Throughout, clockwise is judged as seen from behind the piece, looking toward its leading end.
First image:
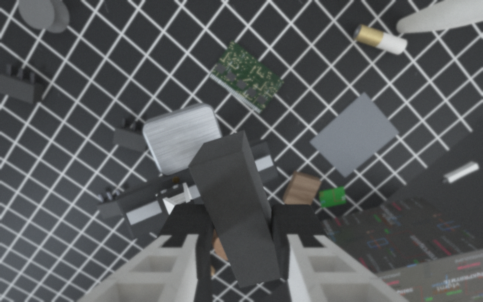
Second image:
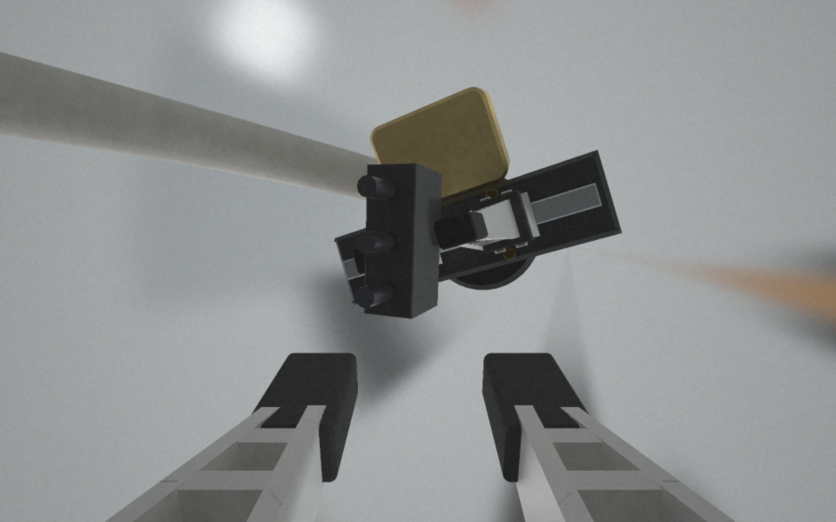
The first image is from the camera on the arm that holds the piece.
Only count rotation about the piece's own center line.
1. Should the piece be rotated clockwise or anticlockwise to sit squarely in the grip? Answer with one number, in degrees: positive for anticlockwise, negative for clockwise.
-19
